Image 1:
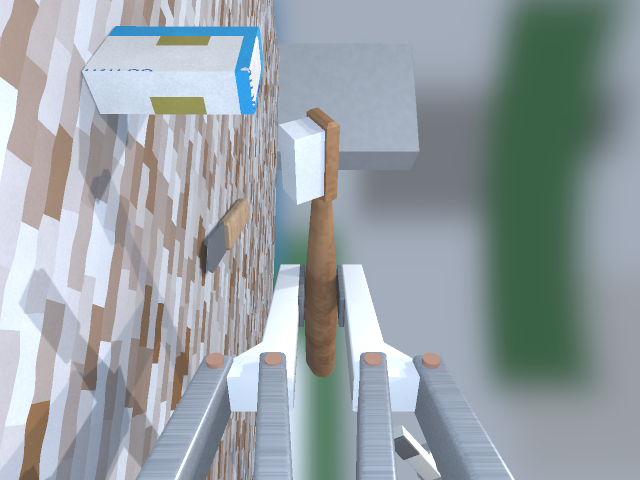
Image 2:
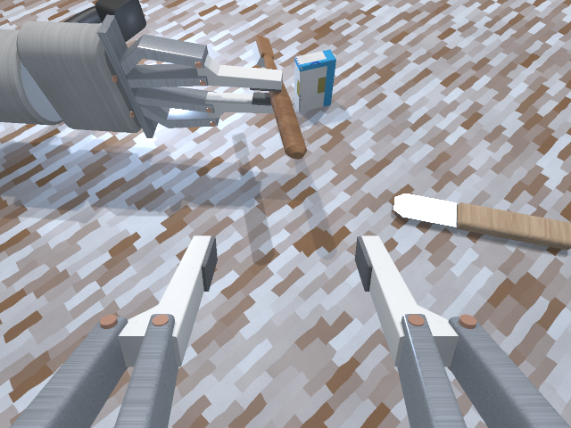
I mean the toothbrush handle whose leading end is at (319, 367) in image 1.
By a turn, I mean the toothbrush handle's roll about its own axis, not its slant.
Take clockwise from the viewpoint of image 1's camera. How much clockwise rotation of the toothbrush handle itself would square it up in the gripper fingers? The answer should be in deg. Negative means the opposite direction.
30

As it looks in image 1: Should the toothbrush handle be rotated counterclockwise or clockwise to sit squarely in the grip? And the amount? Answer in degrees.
30° clockwise

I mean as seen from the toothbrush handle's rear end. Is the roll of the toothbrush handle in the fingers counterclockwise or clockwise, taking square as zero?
counterclockwise
